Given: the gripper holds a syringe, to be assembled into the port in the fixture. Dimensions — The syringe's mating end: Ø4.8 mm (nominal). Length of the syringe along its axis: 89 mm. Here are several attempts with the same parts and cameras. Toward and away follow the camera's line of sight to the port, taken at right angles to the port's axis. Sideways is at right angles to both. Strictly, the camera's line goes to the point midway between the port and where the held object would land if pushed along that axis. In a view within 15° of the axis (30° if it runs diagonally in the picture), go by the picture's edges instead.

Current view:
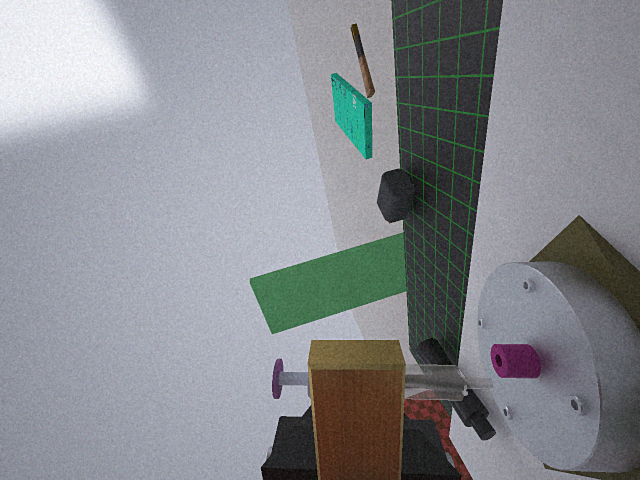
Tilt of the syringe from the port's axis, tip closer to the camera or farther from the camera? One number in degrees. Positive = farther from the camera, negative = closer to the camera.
1
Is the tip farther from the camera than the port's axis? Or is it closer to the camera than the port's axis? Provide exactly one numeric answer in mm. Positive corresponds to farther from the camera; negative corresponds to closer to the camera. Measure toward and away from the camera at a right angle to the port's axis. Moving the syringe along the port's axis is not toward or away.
-3
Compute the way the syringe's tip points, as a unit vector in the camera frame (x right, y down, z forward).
[1.00, -0.01, -0.07]

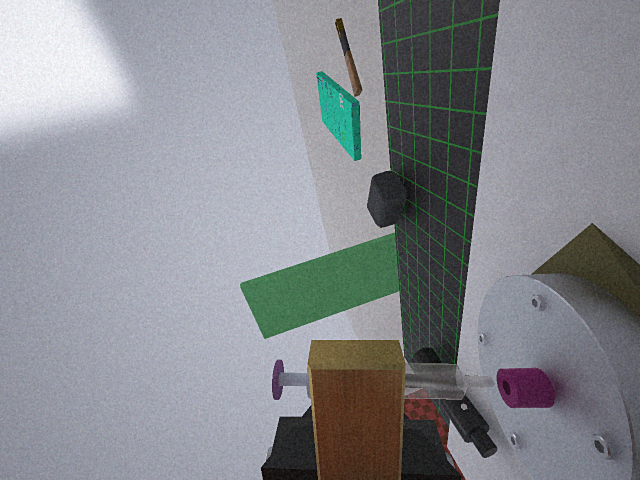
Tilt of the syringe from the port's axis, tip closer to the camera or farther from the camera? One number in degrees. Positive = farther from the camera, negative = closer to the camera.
-1
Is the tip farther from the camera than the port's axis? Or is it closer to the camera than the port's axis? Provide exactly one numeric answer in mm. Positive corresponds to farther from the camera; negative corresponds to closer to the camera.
7
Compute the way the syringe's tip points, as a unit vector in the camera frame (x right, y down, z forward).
[1.00, -0.03, -0.09]

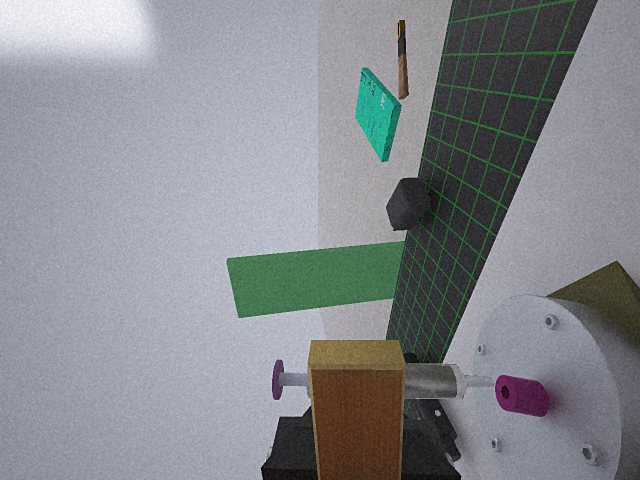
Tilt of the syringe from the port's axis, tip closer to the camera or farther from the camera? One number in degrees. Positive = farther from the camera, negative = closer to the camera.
-8
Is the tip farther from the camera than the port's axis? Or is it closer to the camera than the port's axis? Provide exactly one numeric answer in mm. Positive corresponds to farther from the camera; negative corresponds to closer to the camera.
-3
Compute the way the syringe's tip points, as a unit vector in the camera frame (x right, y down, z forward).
[1.00, -0.03, -0.09]

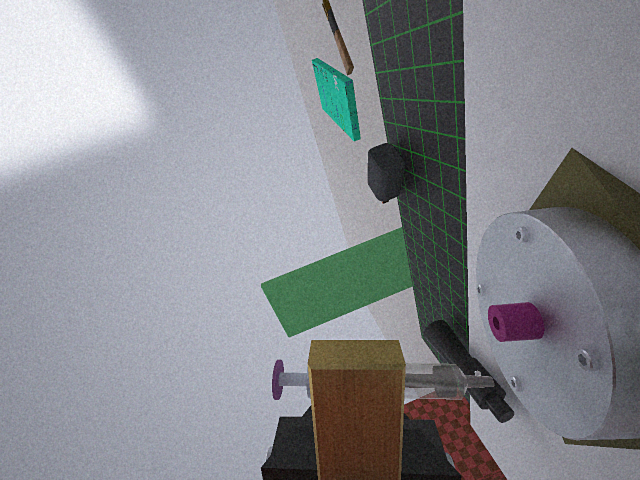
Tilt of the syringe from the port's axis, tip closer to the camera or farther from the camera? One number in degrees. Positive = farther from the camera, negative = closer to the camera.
4
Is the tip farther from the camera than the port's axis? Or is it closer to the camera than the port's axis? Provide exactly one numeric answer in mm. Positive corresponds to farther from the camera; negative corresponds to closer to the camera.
17
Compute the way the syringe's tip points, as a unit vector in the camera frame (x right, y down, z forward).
[1.00, -0.03, -0.09]

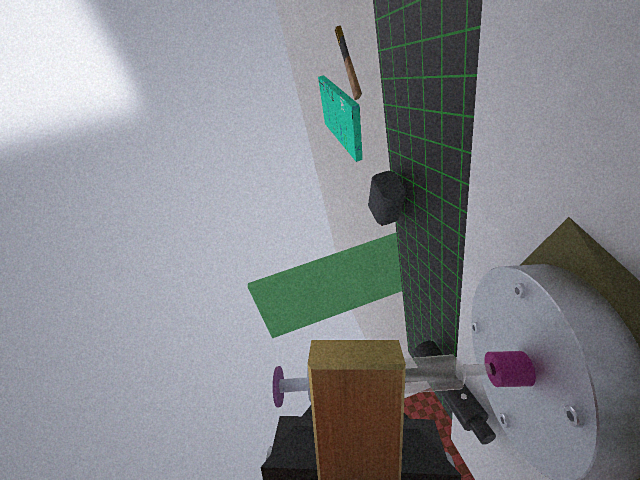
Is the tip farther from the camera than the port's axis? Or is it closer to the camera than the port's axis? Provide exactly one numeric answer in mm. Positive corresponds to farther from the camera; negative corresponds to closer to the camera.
-1
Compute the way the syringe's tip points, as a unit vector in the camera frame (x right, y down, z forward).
[0.99, -0.11, -0.06]

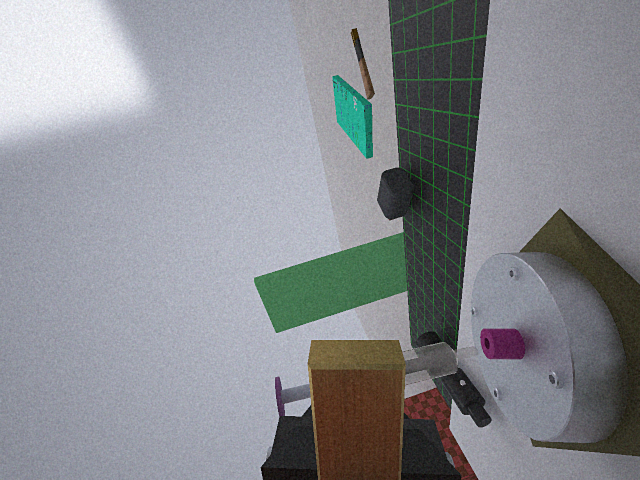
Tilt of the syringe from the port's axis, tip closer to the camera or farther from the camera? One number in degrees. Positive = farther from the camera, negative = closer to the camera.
9
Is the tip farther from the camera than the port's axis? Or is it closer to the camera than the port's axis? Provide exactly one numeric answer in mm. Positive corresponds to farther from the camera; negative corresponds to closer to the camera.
-4
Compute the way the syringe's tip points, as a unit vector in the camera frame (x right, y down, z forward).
[0.98, -0.17, 0.13]

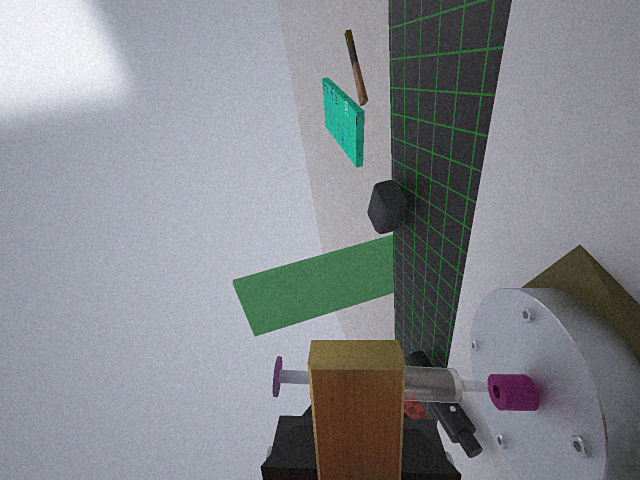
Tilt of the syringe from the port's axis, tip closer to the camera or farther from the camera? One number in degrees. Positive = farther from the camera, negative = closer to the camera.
2
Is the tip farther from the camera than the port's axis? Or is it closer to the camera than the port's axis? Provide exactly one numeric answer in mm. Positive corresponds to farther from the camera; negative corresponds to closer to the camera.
1
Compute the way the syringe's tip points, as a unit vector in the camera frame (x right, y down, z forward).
[1.00, 0.05, -0.01]

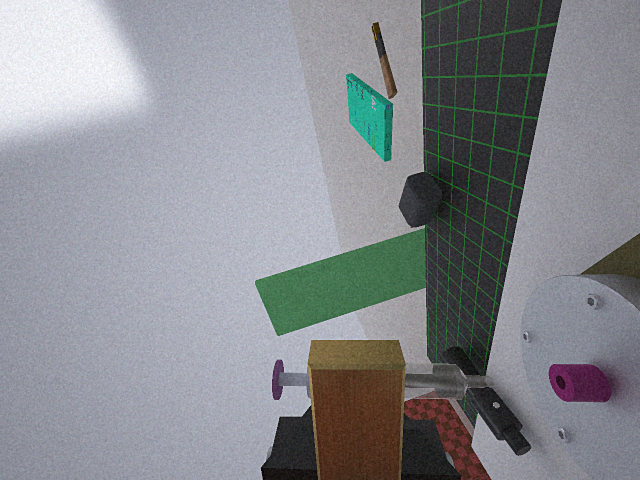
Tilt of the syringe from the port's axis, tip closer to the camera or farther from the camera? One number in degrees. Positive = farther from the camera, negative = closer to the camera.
0
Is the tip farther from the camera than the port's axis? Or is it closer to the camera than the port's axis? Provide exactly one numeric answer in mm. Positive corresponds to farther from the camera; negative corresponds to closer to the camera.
0
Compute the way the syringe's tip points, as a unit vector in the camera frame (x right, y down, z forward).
[1.00, -0.03, -0.09]
